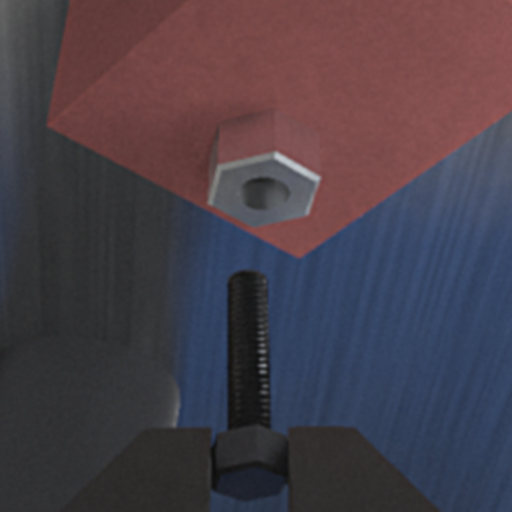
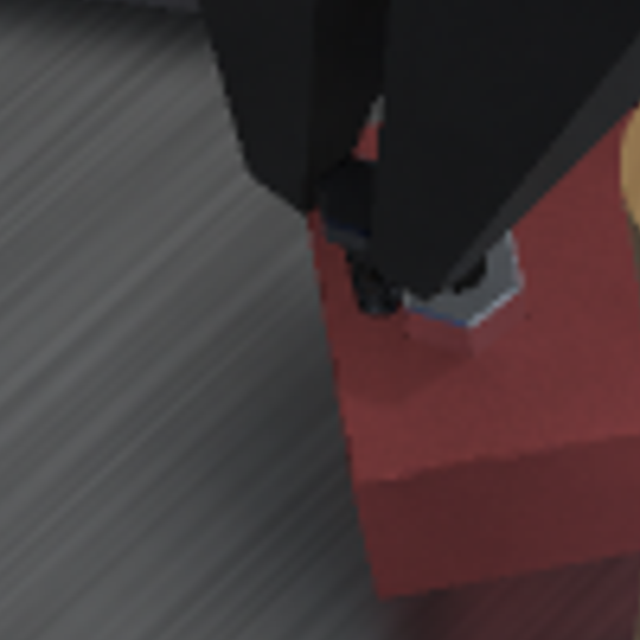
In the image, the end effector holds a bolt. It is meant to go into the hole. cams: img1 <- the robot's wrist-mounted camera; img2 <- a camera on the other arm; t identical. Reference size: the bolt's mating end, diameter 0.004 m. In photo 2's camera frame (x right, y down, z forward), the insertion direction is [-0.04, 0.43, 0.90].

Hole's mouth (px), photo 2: [457, 266]
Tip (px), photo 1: [247, 280]
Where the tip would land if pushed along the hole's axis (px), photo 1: [247, 242]
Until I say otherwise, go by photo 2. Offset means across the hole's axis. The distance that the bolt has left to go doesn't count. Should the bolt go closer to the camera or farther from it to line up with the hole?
Farther
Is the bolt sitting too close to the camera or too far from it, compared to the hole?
Too close
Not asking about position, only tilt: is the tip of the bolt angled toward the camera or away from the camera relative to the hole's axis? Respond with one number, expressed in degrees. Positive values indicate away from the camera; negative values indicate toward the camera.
2.4
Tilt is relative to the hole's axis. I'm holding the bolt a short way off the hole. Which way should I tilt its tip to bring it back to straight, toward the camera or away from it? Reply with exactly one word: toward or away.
toward
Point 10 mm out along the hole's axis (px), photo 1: [263, 285]
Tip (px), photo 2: [379, 296]
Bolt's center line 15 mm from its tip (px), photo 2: [363, 218]
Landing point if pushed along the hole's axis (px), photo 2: [384, 319]
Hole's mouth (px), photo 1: [263, 193]
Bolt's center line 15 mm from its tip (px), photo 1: [249, 432]
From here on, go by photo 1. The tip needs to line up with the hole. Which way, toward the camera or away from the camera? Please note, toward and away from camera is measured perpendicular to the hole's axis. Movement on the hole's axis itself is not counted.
Toward
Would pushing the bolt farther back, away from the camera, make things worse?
Yes
